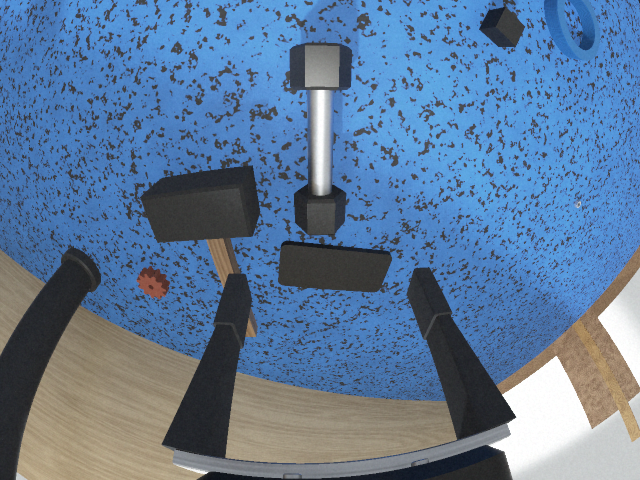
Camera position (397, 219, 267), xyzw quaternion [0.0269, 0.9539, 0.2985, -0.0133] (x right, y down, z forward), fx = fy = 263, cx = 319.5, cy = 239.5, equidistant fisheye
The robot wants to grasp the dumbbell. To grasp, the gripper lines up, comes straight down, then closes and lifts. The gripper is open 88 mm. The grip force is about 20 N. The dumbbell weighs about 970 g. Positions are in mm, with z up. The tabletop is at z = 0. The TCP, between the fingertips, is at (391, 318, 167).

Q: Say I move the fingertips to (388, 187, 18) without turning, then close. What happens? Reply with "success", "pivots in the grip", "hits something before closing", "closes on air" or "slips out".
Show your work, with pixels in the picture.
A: Open fingertips: (266, 48) and (366, 47)
Their height above the table: 18 mm
Way in: clear.
The fingers overlap it by 29 mm from their tips.
Width at the pads: 53 mm
Once gripped, the pads press on it head-on.
Weight: about 970 g
Center of mass: (320, 142), 89 mm horizontally from the middle of where it's gripped
That's more twist than the pads can resist.
Answer: pivots in the grip
